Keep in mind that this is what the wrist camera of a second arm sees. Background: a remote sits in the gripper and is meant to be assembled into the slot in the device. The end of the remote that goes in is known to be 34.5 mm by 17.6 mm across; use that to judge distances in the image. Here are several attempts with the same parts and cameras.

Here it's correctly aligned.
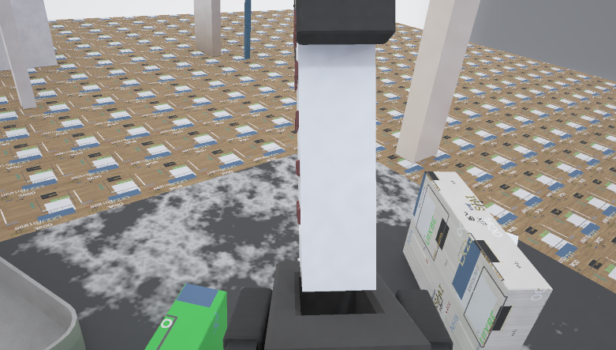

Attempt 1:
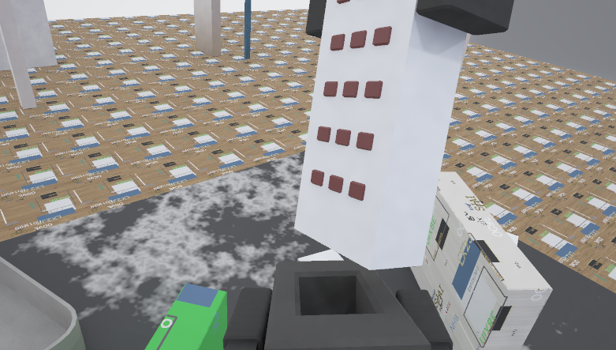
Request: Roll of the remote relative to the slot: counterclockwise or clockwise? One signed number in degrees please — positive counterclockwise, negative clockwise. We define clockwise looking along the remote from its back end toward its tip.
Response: 31

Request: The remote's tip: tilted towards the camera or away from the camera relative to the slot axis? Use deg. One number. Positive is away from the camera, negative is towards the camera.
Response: 4

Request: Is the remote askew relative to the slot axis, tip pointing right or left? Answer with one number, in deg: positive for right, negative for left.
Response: -9

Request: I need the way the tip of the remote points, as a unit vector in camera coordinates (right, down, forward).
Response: [-0.14, 0.98, 0.15]

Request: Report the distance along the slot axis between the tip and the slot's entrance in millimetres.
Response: 12 mm
